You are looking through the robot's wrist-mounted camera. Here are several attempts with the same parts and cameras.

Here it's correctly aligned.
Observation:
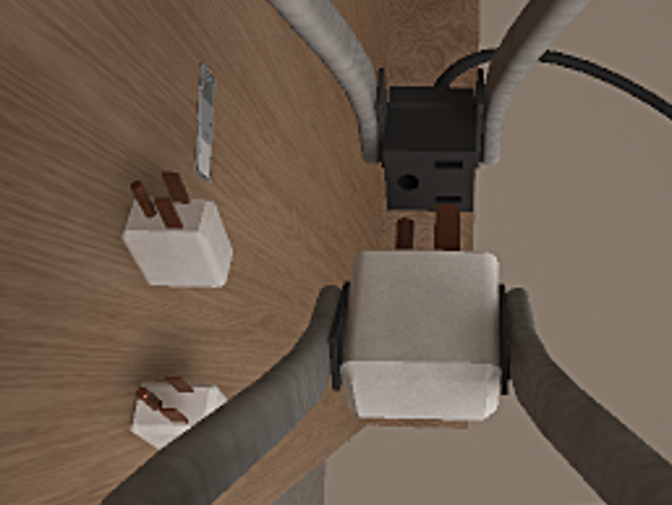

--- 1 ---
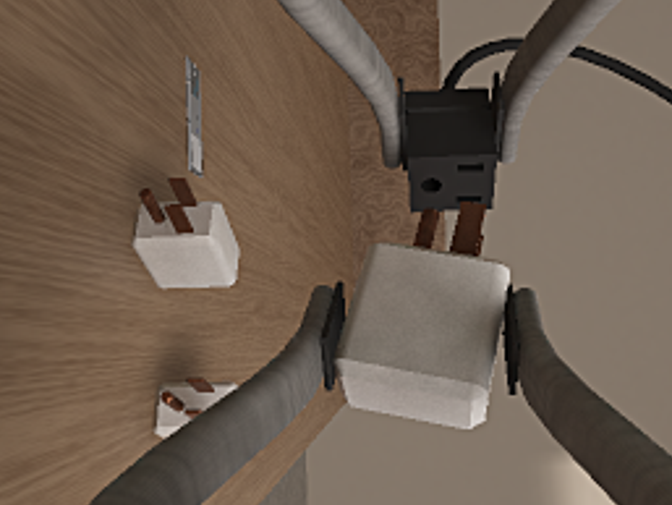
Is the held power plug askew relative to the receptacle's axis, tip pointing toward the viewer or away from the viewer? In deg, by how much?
2.4° toward
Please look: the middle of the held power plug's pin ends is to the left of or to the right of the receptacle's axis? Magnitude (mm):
0.3 mm left
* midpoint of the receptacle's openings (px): [451, 184]
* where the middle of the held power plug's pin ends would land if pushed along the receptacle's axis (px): [448, 160]

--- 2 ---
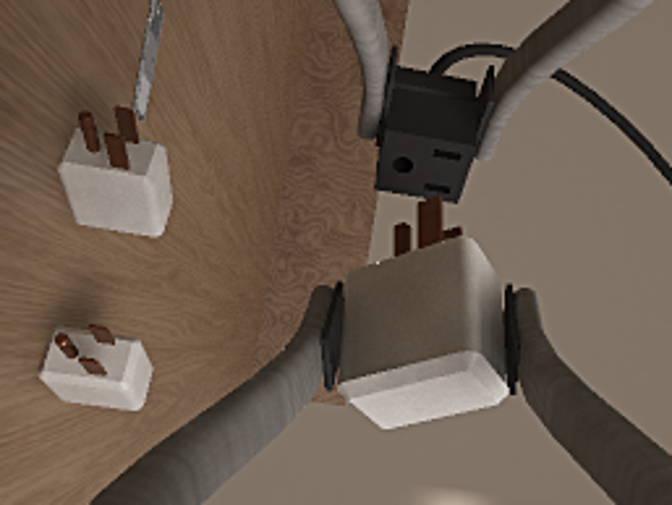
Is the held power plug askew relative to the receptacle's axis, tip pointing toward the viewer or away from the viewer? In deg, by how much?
0.0°
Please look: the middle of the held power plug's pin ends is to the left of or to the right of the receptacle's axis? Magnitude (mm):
0.4 mm right
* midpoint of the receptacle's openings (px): [423, 169]
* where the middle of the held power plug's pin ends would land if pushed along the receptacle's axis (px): [425, 173]

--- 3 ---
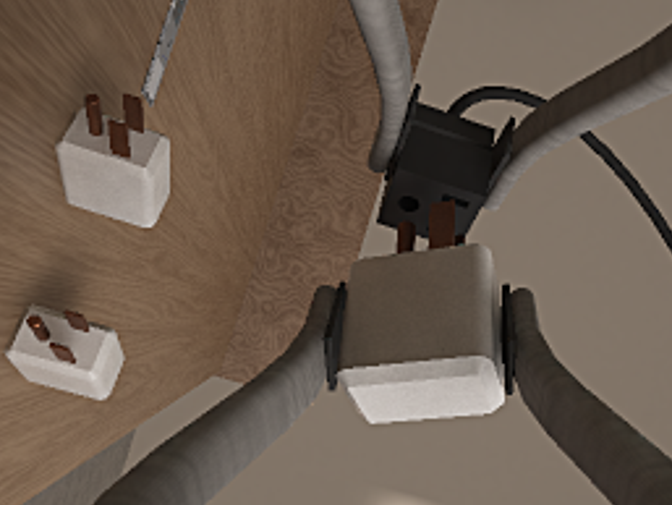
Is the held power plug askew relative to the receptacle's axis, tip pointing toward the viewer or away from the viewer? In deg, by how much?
1.1° away
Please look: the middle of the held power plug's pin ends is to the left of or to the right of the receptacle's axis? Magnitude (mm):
0.4 mm right
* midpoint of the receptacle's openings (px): [429, 210]
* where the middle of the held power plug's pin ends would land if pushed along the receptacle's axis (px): [431, 207]

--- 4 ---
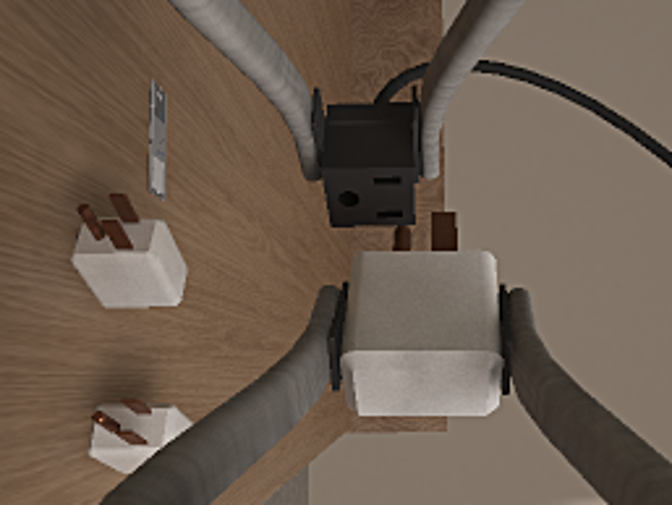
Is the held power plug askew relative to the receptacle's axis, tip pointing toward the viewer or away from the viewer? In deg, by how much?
5.9° away
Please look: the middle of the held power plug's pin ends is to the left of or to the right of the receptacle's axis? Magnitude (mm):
14.9 mm right
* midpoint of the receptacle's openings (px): [370, 198]
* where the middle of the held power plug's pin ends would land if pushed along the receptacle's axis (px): [424, 197]

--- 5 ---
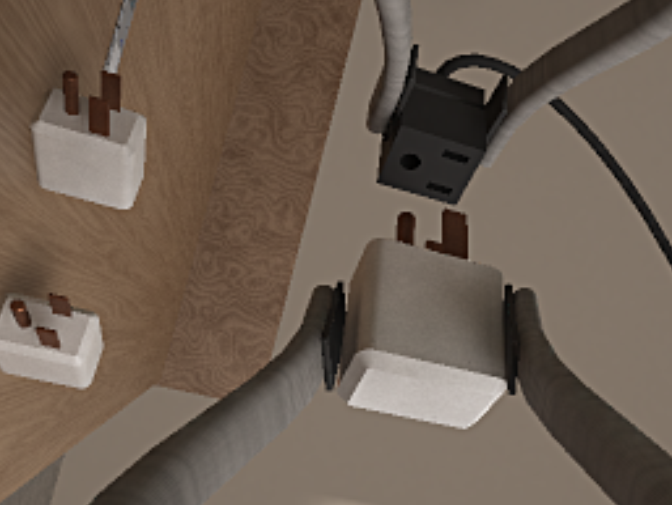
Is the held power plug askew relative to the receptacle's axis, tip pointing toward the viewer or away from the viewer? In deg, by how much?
0.0°
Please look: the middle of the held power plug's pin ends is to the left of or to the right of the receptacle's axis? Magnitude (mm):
0.0 mm
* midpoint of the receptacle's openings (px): [430, 167]
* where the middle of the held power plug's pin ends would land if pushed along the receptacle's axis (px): [430, 167]
